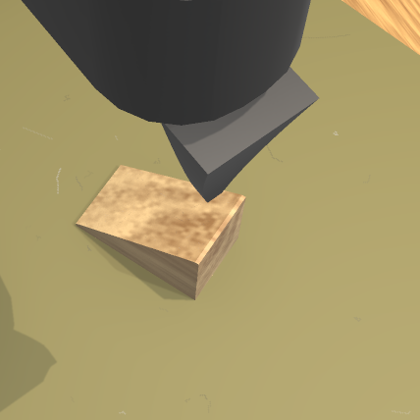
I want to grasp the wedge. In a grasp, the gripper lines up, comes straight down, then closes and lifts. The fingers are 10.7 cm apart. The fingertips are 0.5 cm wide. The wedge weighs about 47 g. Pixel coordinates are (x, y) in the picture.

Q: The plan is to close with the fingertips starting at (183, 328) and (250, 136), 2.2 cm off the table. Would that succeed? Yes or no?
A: Yes
